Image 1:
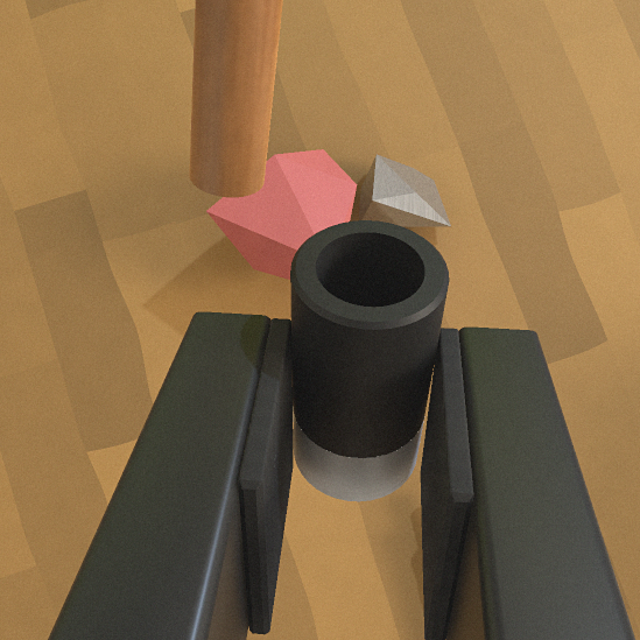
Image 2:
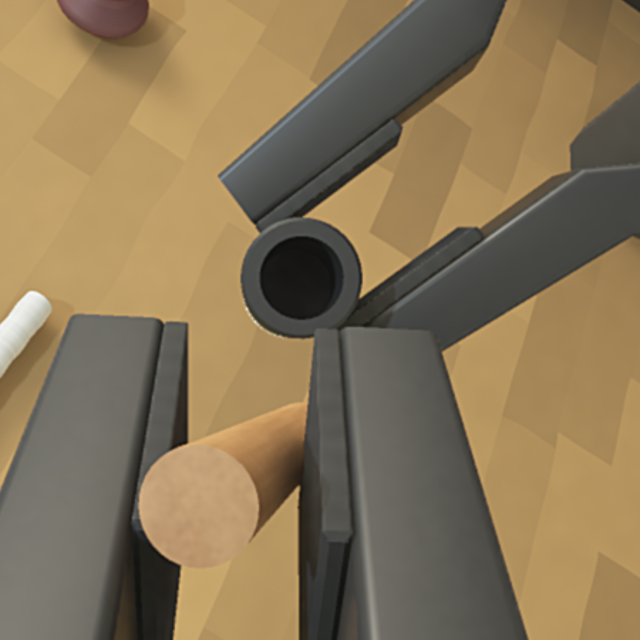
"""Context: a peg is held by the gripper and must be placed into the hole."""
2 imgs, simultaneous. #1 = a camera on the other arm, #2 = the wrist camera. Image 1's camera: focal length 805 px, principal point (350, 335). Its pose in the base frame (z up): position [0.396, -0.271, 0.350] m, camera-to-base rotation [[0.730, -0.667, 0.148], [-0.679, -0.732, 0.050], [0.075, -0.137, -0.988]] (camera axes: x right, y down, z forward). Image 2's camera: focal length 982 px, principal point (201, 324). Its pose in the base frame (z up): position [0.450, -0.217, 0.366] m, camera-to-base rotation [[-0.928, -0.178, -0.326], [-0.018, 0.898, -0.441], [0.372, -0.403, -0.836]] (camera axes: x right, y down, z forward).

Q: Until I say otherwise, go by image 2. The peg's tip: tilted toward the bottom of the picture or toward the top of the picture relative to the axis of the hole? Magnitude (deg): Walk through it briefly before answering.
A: Tip at (301, 434)
30 mm back along its center line: (254, 466)
If it were straight, that would be at (323, 477)
The difference has a component of 9.5 px toward the top of the picture
At about 14.48 px/mm, that's 9.5 / 14.48 = 0.7 mm
Its rear end leans asin(0.7 / 30) = 1° that way, so its tip points toward the bottom of the picture
So: 1 degree down

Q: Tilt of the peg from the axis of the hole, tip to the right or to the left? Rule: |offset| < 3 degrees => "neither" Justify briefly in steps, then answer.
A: Tip at (301, 434)
30 mm back along its center line: (254, 466)
If it were straight, that would be at (323, 477)
The difference has a component of 68.7 px to the left
At about 14.5 px/mm, that's 68.7 / 14.5 = 4.7 mm
Its rear end leans asin(4.7 / 30) = 9° that way, so its tip points to the right
So: Right

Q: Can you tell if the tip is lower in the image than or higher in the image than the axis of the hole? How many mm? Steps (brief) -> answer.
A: Tip at (301, 434), hole at (301, 277)
Gap along the axis ≈ 0.6 mm
Pushed straight in, it lands at (301, 433)
Its miss has a component of 155.6 px toward the bottom of the picture
Scale that way ≈ 9.99 px/mm
Offset = 155.6 / 9.99 = 15.6 mm
So: 15.6 mm lower

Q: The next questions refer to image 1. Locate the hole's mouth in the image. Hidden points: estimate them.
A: (370, 267)

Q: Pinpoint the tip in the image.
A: (227, 177)

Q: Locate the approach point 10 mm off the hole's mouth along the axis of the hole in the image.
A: (379, 158)

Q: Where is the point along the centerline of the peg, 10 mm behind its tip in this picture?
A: (234, 62)

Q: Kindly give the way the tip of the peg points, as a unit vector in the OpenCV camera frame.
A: [-0.16, 0.74, 0.65]

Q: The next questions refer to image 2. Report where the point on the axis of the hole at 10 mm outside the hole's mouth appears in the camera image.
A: (307, 271)

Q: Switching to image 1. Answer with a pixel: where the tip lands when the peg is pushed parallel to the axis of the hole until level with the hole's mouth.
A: (227, 183)

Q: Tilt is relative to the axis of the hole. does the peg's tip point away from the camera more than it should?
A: no
